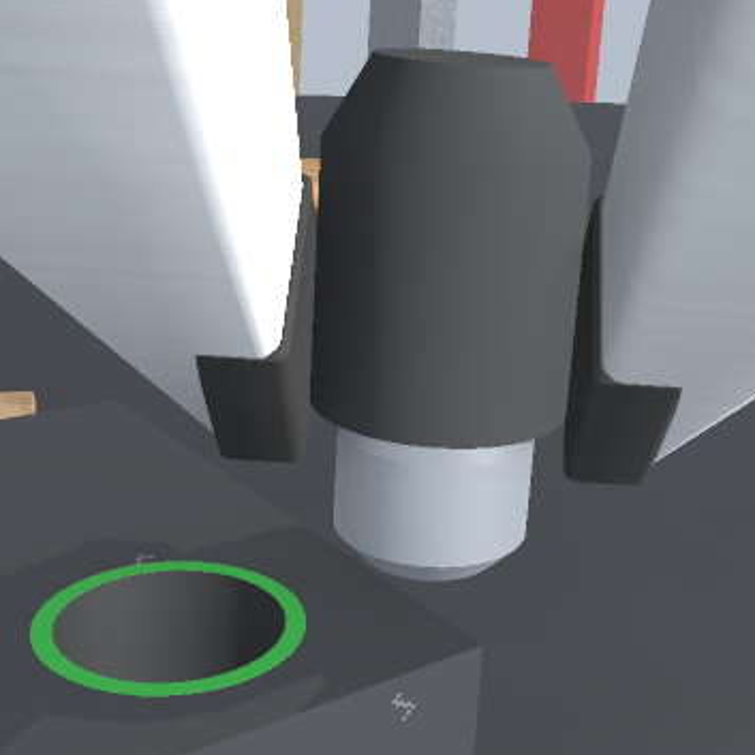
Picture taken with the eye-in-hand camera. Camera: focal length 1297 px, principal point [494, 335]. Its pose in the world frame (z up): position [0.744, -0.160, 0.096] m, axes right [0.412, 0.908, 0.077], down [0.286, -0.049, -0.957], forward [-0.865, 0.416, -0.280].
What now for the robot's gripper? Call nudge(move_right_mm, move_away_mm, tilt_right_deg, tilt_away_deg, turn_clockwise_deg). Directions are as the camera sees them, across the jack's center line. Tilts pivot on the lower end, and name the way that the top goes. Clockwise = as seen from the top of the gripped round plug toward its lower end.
nudge(-20.8, -13.1, 0, 0, 0)

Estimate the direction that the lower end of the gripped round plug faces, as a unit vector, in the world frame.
[0.00, 0.00, -1.00]

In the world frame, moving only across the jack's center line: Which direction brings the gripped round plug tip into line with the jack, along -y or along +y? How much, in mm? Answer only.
-y, 23.8 mm

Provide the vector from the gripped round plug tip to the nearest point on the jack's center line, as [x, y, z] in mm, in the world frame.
[6.2, -23.8, 0.0]

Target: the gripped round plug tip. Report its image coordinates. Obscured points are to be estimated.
[427, 549]

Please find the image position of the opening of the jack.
[171, 622]

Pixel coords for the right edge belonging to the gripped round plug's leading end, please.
[493, 551]

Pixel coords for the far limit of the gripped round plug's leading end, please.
[423, 521]

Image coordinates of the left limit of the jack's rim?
[54, 621]

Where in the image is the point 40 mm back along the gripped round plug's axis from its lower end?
[460, 96]

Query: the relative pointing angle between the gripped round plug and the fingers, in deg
44 degrees

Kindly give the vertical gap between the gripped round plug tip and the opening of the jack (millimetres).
0.2 mm

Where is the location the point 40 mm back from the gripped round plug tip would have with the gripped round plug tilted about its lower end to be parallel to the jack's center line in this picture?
[459, 96]

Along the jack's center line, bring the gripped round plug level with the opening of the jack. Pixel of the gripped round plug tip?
[427, 551]

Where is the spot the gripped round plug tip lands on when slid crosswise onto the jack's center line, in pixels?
[171, 620]
